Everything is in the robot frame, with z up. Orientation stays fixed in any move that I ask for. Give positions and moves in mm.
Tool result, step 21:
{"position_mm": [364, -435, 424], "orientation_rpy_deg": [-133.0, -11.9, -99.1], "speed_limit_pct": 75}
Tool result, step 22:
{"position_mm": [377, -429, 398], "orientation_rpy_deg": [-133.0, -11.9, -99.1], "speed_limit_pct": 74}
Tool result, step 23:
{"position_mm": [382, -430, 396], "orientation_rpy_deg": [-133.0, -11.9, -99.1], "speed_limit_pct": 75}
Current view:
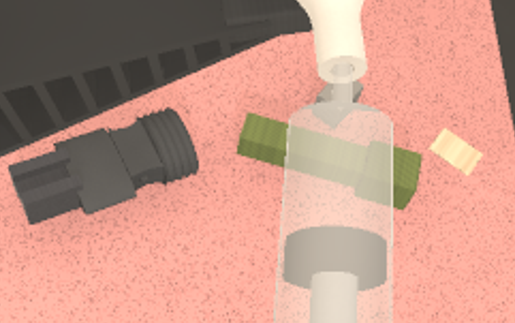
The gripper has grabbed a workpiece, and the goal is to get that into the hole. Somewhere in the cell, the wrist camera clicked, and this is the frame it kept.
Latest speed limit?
75%
